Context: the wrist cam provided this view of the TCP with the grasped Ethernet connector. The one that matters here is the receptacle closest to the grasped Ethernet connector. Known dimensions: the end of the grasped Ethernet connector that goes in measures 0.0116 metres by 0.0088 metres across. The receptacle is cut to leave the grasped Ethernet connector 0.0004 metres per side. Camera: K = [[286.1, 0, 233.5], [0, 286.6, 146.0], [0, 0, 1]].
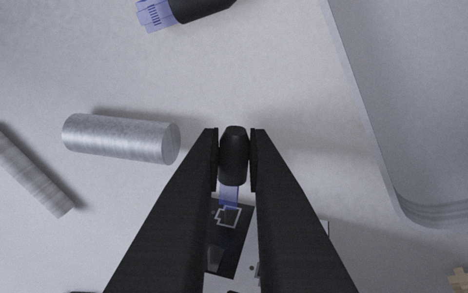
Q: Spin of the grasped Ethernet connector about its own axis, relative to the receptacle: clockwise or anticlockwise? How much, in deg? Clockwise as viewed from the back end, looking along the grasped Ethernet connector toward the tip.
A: anticlockwise, 14.6 deg

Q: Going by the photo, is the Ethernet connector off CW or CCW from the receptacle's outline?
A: It's off 14.6° CCW.

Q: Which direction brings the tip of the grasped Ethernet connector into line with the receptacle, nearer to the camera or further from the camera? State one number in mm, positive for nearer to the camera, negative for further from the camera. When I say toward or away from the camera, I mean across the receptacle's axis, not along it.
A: 0

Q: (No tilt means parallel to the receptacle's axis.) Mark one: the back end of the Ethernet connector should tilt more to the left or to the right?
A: left

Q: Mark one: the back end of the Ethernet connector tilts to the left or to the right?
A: right
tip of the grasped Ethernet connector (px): [230, 201]
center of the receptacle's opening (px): [229, 216]
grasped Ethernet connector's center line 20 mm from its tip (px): [232, 168]
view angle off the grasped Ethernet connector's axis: 47.5 deg
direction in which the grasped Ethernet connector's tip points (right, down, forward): [-0.07, 0.85, 0.52]
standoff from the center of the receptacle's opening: 9 mm
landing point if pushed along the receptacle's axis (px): [229, 215]
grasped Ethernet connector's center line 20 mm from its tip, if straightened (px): [231, 168]
